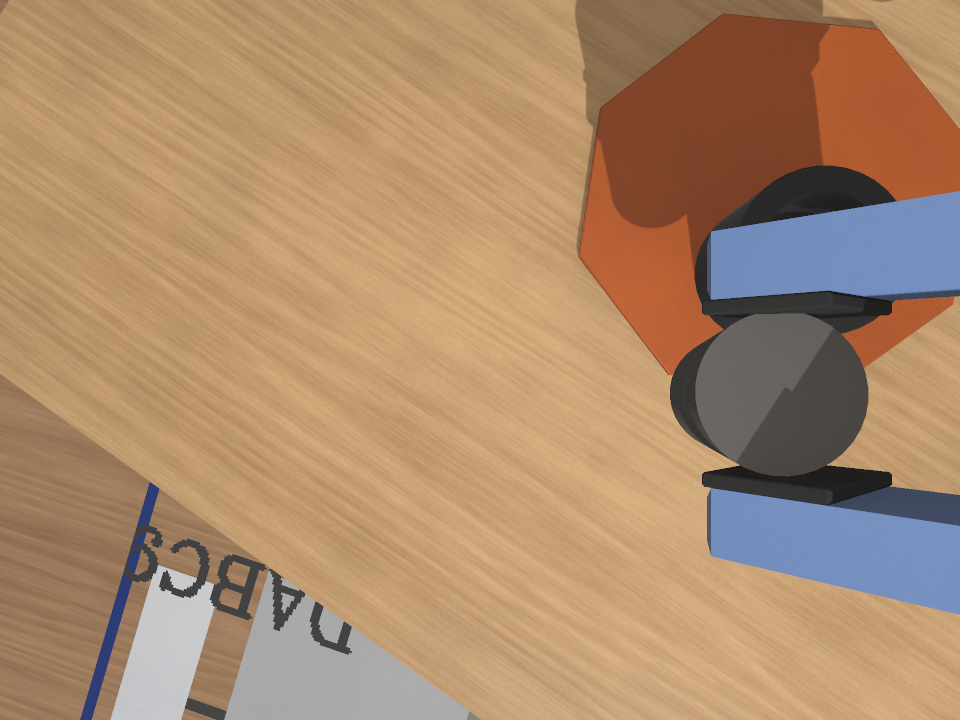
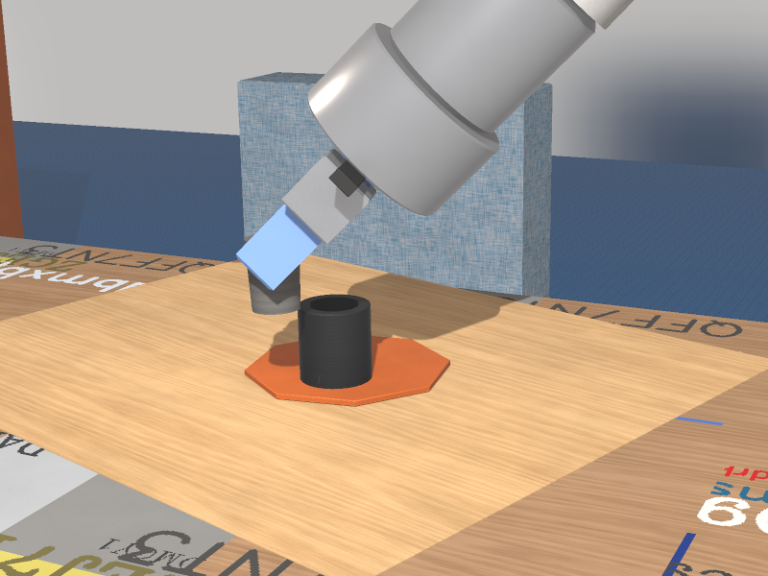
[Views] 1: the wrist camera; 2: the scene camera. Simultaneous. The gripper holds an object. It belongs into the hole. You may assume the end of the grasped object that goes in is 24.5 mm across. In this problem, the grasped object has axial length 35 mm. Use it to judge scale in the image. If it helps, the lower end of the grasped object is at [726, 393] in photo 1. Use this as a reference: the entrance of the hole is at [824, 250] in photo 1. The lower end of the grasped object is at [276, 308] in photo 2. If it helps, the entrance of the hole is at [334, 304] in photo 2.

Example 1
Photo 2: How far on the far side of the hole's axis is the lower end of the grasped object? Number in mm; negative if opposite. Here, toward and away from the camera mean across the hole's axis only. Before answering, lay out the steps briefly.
Photo 2: leading end at [276, 308], hole at [334, 304]
Photo 1: leading end at [726, 393], hole at [824, 250]
Let g be the gap along the axis, d the offset away from photo 2's camera, and s the offset to the right in photo 2
s ≈ -28.0 mm
In photo 2 it looks -1.5 mm out along the axis: 0.96 g + 0.28 d + 0.01 s = -1.5
In photo 1 it looks 20.3 mm across the axis (down is positive): -0.99 d + 0.15 s = 20.3
Solving: g = 5.9 mm, d = -24.7 mm
=> -24.7

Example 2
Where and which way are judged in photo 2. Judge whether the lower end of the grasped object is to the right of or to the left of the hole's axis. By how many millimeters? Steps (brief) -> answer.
Leading end at [276, 308], hole at [334, 304]
Gap along the axis ≈ 6.0 mm
Pushed straight in, it lands at [276, 320]
Its miss has a component of 57.7 px to the left
Scale that way ≈ 2.06 px/mm
Offset = 57.7 / 2.06 = 28.0 mm
=> Left, 28.0 mm
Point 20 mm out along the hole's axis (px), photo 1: [870, 232]
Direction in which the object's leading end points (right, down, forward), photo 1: [0.12, 0.05, 0.99]
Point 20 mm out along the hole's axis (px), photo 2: [332, 265]
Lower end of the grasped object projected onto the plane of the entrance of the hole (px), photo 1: [719, 392]

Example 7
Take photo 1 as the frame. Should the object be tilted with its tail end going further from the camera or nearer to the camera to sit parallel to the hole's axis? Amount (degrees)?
Further, 2 degrees

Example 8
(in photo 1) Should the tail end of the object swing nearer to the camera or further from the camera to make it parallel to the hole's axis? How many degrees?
Further, 2 degrees
